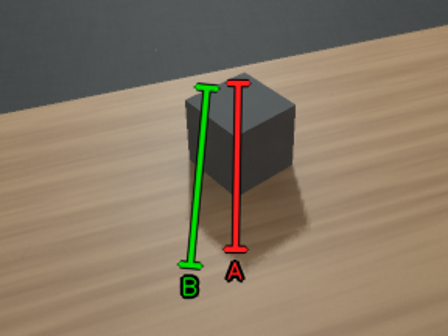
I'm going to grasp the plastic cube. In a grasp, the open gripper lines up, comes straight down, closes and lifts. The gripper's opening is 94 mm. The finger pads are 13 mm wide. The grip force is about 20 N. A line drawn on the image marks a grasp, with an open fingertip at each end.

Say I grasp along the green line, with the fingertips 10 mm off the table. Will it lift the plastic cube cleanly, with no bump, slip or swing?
No
